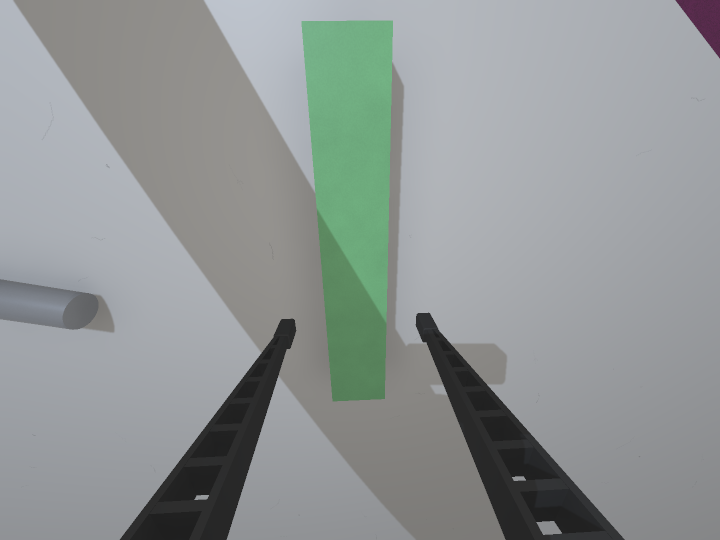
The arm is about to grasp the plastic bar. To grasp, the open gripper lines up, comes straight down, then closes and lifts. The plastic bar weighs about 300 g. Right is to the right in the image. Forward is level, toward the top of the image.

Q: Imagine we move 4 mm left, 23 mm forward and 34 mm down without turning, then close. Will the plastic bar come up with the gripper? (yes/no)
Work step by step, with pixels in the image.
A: Open fingertips: (296, 266) and (400, 262)
Their height above the table: 34 mm
Way in: clear.
Between the pads: nothing. They close 4 mm short of it.
Answer: no

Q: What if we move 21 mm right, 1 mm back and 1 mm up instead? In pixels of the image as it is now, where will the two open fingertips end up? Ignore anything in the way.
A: (333, 327) and (452, 321)

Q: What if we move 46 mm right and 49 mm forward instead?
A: (378, 239) and (513, 234)

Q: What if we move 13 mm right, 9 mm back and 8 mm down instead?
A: (321, 329) and (433, 324)
